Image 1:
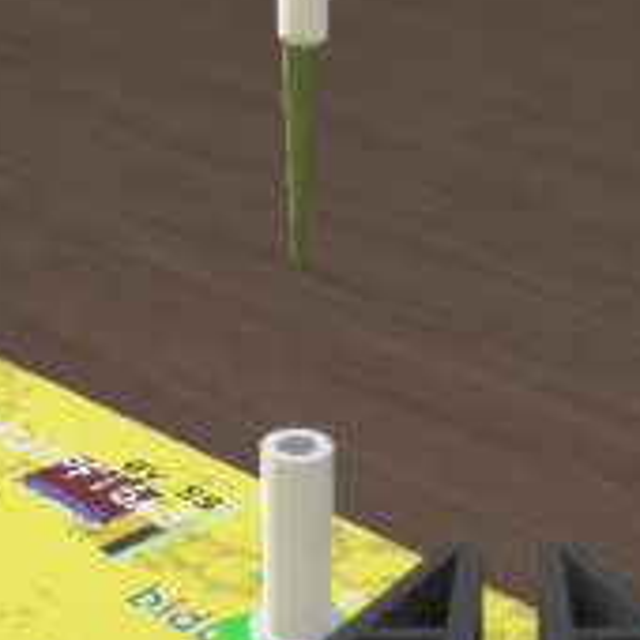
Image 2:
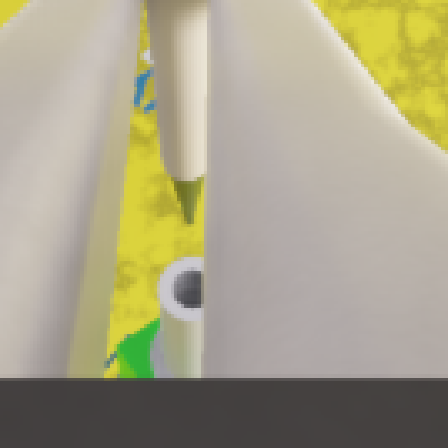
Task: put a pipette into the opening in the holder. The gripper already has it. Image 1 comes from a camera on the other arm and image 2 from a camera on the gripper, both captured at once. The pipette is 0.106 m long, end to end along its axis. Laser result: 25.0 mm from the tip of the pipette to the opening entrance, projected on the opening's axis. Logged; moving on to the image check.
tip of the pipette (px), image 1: (297,272)
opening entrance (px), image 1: (297,445)
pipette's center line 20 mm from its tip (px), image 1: (301,113)
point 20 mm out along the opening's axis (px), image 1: (297,308)
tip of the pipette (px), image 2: (189,221)
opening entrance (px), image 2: (191,288)
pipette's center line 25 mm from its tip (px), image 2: (186,167)
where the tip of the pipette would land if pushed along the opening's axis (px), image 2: (191,288)
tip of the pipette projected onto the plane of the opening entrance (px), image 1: (297,445)

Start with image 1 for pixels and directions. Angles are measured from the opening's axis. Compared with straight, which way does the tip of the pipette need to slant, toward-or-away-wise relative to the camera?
Away from the camera

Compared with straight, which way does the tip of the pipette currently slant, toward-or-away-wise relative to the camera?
Toward the camera

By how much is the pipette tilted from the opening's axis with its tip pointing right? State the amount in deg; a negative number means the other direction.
-1.4
